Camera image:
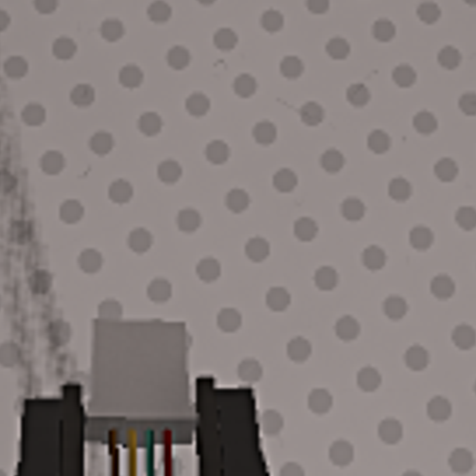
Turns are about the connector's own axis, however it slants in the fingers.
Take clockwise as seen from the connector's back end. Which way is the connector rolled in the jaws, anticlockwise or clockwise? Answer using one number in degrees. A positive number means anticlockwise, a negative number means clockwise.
-7

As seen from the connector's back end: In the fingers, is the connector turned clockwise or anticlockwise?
clockwise
